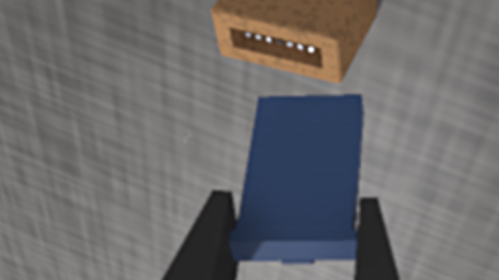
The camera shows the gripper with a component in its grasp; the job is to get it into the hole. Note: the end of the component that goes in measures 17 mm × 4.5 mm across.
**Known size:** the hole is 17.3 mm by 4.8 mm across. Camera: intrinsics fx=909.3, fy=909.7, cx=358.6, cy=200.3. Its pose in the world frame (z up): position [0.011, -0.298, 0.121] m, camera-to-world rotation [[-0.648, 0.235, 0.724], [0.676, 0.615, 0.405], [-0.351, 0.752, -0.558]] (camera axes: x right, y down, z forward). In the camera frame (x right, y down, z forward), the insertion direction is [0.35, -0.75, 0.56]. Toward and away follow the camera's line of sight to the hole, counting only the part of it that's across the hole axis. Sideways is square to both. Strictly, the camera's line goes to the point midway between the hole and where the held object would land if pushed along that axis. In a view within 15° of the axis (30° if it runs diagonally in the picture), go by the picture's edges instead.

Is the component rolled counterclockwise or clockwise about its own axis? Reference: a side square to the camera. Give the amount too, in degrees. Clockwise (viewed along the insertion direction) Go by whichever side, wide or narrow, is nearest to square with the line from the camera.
counterclockwise, 12°
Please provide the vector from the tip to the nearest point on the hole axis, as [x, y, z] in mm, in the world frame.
[7.3, -7.8, 0.0]
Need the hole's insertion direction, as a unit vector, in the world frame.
[0.00, 0.00, -1.00]
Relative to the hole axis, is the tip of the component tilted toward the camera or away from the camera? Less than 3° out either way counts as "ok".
away
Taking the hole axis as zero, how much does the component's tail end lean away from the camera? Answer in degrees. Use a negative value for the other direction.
-8
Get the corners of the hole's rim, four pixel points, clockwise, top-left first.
x=228, y=26, x=321, y=48, x=323, y=68, x=232, y=47
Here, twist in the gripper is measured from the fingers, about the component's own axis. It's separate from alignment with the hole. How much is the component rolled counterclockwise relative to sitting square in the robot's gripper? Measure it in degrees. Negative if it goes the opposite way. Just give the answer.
6
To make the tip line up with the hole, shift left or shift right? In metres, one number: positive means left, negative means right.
0.010
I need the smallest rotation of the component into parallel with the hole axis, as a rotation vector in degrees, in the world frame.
[12, 13, 0]
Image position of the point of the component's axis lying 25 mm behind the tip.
x=297, y=226
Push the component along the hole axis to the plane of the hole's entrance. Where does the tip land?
x=333, y=63
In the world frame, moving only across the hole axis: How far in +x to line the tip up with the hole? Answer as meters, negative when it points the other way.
0.007
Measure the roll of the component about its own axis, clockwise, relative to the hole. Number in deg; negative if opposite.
-3
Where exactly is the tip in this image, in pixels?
x=311, y=103
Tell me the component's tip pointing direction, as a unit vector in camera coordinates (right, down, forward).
[0.05, -0.79, 0.61]
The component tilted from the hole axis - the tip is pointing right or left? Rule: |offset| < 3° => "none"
left
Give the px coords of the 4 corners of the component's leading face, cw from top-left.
x=258, y=95, x=361, y=92, x=364, y=111, x=263, y=114
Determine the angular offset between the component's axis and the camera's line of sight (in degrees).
46°
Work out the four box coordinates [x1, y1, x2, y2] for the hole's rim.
[228, 26, 323, 68]
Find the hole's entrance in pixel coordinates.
x=275, y=47
